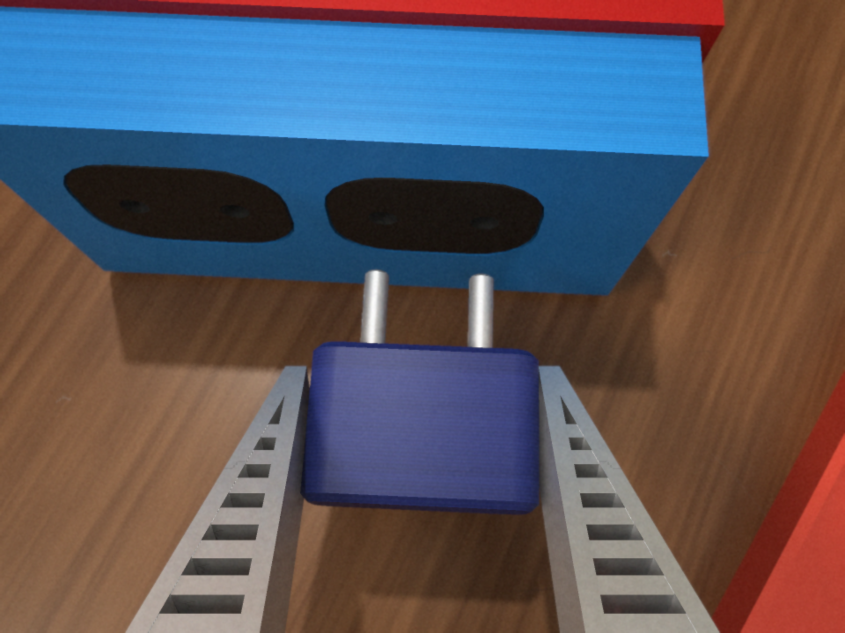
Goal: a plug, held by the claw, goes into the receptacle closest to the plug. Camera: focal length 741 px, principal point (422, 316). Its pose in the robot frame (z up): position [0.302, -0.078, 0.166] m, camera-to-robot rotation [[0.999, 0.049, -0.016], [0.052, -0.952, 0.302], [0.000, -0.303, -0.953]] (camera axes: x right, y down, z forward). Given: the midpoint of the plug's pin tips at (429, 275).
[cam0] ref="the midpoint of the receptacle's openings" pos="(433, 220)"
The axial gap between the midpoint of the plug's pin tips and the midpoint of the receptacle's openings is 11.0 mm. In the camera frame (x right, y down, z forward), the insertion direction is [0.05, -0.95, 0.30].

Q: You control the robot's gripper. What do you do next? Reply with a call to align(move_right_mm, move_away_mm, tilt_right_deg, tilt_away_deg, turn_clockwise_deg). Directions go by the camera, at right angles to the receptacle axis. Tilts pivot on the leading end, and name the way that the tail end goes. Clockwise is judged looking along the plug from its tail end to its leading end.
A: align(0.3, 0.2, 0, 0, 0)

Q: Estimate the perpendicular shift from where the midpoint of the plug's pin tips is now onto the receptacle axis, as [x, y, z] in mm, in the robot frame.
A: [0.3, 0.0, -0.2]

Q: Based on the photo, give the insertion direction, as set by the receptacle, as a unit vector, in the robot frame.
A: [0.00, 1.00, 0.00]

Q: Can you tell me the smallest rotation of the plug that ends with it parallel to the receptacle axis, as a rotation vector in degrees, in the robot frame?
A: [0, 0, 0]

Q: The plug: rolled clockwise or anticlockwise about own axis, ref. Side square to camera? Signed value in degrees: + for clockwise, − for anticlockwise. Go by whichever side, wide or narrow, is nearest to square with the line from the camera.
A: 0

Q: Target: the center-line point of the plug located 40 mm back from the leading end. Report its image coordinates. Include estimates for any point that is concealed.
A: (419, 500)

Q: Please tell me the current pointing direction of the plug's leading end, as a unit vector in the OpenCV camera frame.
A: [0.04, -0.95, 0.30]

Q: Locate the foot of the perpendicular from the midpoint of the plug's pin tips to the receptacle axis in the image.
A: (430, 275)

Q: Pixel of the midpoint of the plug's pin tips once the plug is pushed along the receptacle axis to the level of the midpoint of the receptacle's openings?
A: (432, 220)

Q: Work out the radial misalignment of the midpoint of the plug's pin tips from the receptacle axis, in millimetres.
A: 0.4 mm
